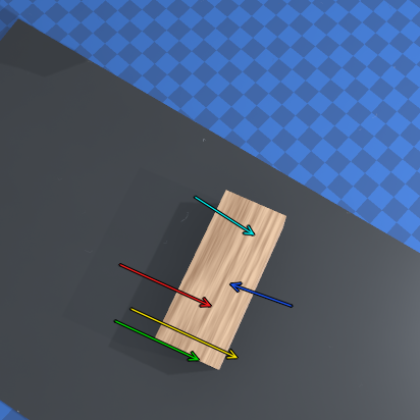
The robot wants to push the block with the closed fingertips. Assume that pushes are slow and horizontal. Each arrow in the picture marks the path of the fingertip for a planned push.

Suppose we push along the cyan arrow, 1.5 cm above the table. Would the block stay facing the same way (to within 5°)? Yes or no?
No
